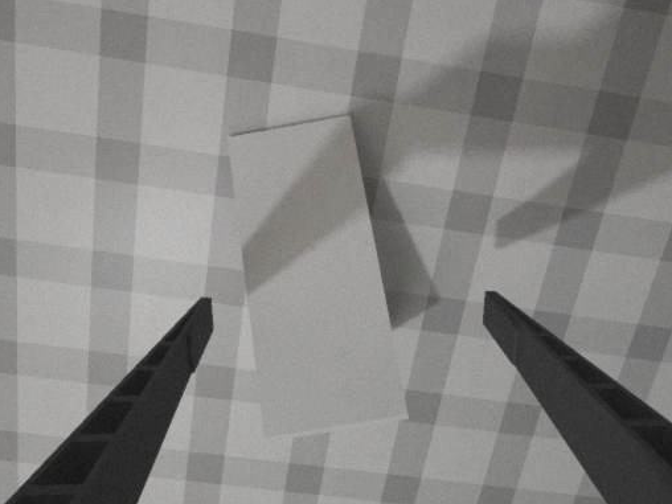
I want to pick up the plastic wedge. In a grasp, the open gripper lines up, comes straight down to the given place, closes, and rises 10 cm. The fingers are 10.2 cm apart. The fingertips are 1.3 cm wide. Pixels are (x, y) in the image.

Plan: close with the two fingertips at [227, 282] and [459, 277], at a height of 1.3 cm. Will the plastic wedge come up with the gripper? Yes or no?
Yes
